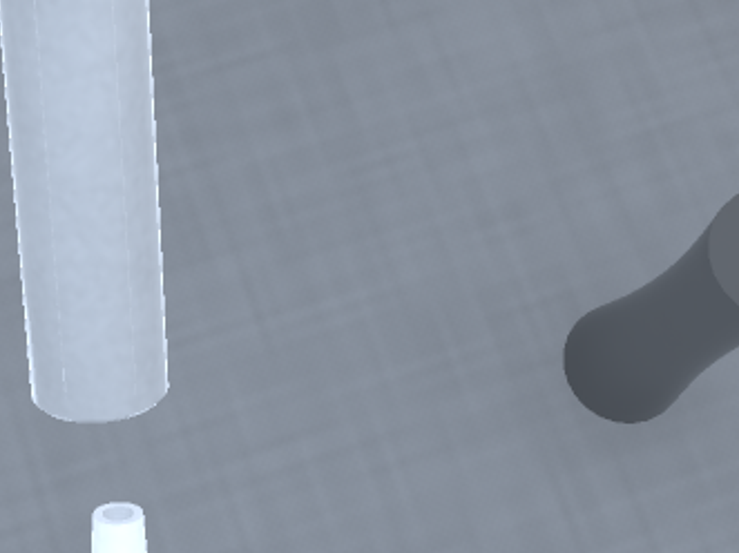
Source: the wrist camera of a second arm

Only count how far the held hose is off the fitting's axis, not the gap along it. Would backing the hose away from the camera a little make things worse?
Yes

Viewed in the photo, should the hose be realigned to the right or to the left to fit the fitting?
Right

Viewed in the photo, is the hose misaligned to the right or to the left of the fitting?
Left

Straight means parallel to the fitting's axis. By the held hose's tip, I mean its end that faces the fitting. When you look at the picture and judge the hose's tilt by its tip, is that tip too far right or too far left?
The tip is too far right.

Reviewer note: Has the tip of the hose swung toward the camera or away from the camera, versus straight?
The tip has swung 5° away from the camera.

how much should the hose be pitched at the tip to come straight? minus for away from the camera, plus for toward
+5°

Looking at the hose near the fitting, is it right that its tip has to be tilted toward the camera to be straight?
Yes
